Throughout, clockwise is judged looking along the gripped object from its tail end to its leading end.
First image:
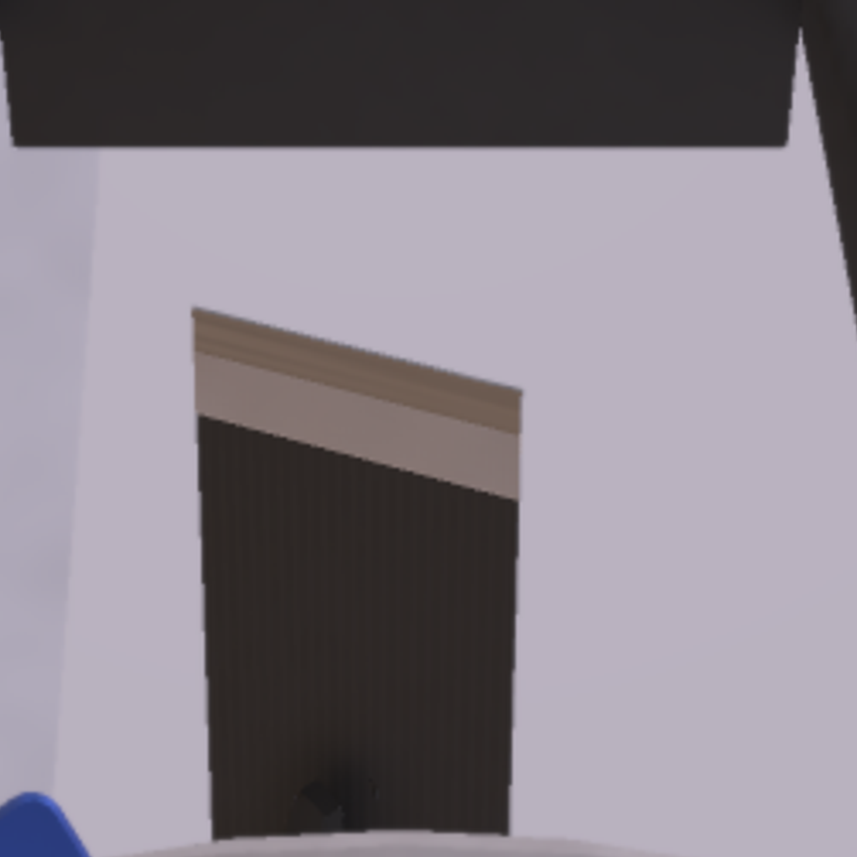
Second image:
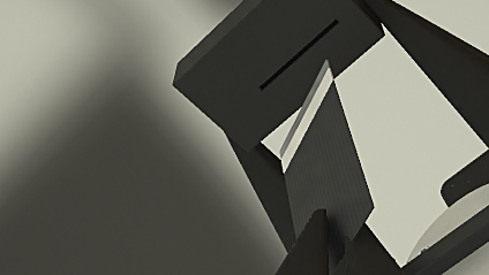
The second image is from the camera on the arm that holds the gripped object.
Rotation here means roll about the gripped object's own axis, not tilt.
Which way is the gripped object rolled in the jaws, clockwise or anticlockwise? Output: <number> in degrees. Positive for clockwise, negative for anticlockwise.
+28.6
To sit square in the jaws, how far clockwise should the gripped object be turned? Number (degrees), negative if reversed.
-28.6
